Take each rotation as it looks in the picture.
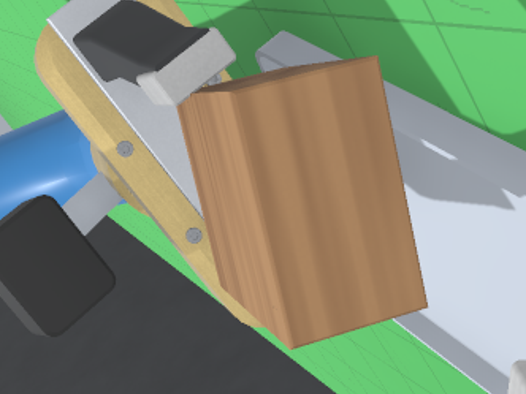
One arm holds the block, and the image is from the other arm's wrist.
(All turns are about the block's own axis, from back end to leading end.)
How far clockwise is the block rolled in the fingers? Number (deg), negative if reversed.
+24

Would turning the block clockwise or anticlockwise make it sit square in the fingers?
Anticlockwise
